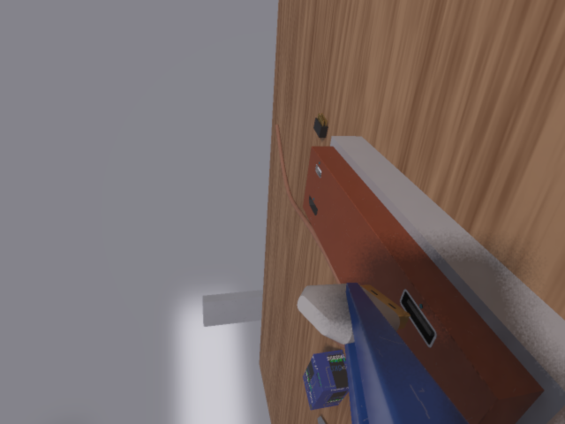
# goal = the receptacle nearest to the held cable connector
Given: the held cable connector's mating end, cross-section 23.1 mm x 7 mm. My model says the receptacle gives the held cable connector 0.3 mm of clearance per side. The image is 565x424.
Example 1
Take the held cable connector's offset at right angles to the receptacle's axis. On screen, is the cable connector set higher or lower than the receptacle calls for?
higher
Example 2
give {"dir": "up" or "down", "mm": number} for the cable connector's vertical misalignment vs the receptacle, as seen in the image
{"dir": "up", "mm": 6}
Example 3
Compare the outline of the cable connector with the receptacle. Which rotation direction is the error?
Counterclockwise
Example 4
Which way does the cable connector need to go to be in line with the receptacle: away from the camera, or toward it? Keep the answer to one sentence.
It needs to go toward the camera.
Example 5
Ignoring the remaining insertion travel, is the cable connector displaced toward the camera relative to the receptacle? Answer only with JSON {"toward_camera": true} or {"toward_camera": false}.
{"toward_camera": false}
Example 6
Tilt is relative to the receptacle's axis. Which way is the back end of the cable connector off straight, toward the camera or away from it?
Toward the camera, by 25°.
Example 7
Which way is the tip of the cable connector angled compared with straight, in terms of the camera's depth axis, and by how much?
Away from the camera, 25°
